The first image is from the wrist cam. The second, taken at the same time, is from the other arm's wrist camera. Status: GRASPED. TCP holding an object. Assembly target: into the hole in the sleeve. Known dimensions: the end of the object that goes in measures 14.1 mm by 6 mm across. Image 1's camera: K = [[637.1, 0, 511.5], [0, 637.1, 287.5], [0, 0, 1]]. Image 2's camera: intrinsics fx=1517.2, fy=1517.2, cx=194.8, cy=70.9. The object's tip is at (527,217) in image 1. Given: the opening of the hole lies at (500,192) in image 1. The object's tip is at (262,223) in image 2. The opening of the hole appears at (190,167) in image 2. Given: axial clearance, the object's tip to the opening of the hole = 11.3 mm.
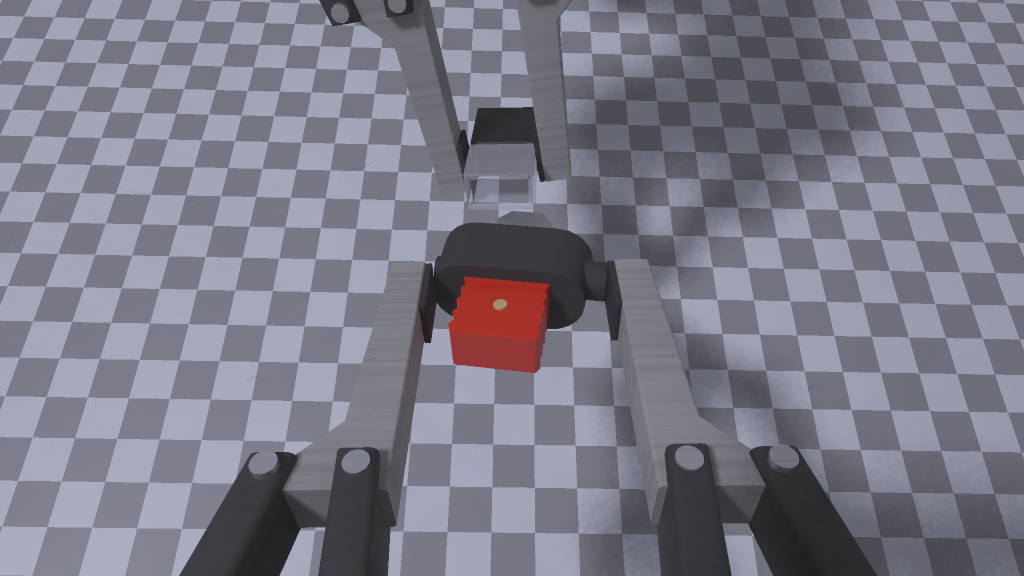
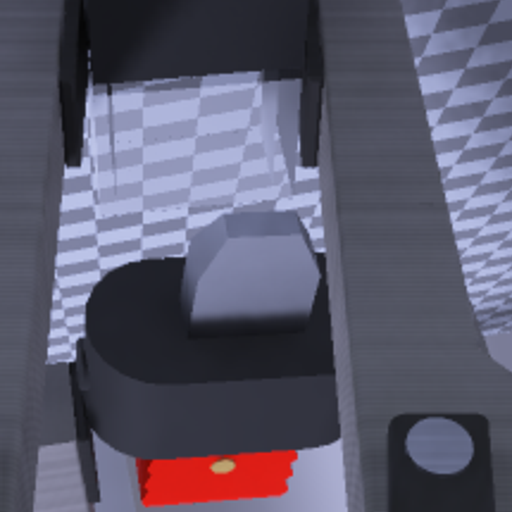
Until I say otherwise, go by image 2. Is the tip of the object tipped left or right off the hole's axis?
Right
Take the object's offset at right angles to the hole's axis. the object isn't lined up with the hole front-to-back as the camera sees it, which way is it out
back, away from the camera
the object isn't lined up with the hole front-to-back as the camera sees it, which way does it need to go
forward, toward the camera
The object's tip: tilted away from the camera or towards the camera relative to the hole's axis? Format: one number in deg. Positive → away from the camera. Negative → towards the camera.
1
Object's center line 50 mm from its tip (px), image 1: (493,351)
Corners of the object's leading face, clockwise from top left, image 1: (512,210), (542,213), (542,224), (512,221)
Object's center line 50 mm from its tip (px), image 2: (207,466)
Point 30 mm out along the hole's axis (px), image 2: (189,337)
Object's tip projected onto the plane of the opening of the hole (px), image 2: (266,154)
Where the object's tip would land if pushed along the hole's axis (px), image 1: (529,194)
